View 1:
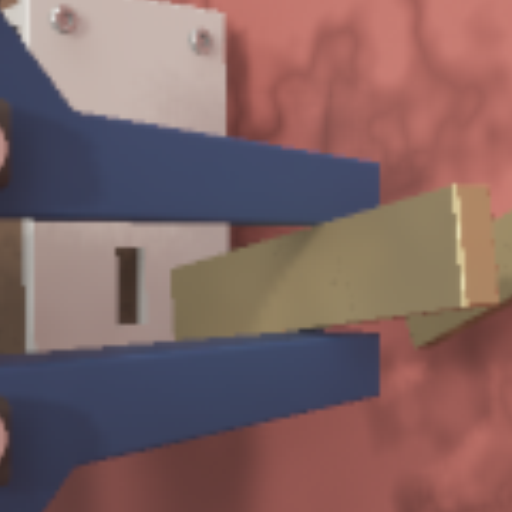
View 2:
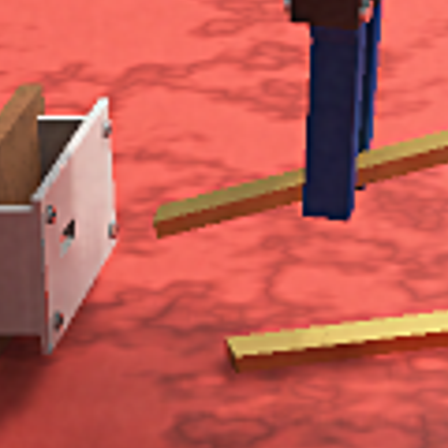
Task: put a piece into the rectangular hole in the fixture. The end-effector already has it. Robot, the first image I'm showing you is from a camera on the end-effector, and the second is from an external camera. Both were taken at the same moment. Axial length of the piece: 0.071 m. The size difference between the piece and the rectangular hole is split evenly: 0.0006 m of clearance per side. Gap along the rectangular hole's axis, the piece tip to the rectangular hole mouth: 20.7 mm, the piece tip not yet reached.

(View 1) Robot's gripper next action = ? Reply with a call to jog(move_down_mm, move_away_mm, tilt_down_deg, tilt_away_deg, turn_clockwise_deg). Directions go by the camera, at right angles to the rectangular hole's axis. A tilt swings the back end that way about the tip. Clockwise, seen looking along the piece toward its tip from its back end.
jog(-3.2, 5.0, 5, 15, 0)
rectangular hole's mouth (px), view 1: (131, 285)
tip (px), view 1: (185, 307)
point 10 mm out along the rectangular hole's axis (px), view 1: (170, 284)
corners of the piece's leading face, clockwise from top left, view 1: (169, 269), (195, 268), (200, 345), (174, 346)
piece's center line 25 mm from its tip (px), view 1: (260, 291)
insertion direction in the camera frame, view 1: [-0.75, 0.03, 0.67]
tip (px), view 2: (157, 222)
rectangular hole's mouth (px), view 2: (67, 236)
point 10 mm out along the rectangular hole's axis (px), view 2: (113, 238)
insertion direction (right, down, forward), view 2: [-0.98, -0.03, 0.17]
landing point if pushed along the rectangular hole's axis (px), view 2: (63, 219)
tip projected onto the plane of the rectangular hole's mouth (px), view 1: (102, 307)
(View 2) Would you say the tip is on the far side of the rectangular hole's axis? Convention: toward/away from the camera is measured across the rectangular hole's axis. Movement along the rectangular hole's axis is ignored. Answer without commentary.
no
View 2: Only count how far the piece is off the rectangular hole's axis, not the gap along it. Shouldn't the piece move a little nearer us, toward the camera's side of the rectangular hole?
No
